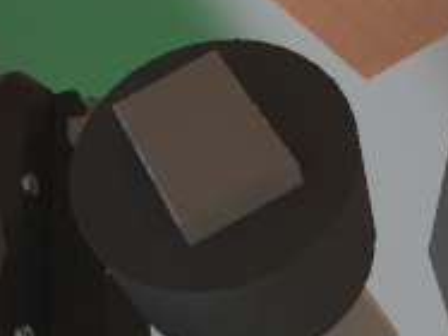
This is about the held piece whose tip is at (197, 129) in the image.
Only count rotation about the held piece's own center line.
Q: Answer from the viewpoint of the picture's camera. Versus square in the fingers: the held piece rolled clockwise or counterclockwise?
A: Counterclockwise

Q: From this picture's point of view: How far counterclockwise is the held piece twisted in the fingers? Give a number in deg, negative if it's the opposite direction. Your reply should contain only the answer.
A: 22
